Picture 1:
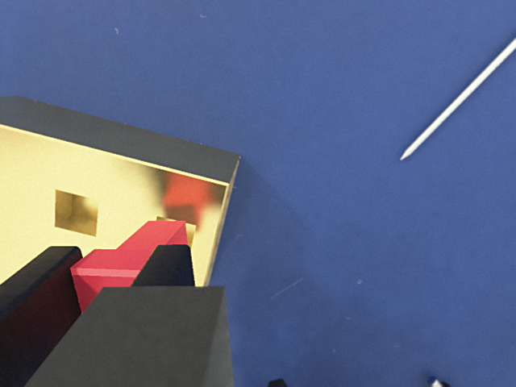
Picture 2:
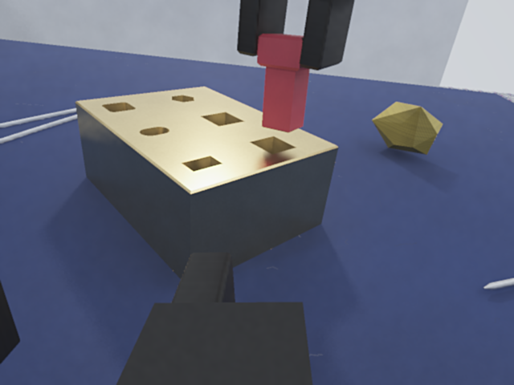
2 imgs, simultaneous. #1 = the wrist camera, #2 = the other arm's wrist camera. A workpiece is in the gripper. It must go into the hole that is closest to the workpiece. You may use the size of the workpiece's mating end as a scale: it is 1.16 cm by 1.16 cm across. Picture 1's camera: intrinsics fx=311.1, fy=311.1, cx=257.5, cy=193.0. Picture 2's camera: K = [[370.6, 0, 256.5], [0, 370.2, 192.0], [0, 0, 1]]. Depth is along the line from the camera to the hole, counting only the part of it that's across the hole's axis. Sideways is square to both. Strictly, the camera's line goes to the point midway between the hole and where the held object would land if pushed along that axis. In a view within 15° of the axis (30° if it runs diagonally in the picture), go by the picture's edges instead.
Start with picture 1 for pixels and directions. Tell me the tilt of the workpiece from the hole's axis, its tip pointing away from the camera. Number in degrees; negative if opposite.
0.2

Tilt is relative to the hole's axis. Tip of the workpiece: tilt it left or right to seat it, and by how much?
Left by 5.2°

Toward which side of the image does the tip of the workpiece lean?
Right

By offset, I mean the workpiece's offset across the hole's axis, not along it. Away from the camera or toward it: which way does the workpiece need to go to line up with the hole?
away

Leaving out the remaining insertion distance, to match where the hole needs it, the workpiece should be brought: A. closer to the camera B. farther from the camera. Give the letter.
B

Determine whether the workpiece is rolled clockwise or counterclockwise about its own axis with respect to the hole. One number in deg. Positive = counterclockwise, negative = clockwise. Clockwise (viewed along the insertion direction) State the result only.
16.8
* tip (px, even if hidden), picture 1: (169, 237)
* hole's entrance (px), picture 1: (173, 237)
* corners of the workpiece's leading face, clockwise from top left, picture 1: (150, 221), (184, 221), (188, 253), (155, 252)
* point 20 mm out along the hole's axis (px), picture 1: (151, 274)
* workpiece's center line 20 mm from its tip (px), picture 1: (138, 273)
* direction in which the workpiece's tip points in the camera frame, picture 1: [0.11, -0.31, 0.94]
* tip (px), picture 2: (282, 127)
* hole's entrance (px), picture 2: (272, 144)
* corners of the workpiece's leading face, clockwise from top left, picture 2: (263, 127), (276, 121), (301, 127), (288, 132)
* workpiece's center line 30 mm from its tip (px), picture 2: (290, 42)
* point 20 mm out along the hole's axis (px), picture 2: (279, 92)
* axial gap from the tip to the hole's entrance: 6.5 mm
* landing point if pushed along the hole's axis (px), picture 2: (280, 143)
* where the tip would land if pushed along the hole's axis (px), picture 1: (175, 227)
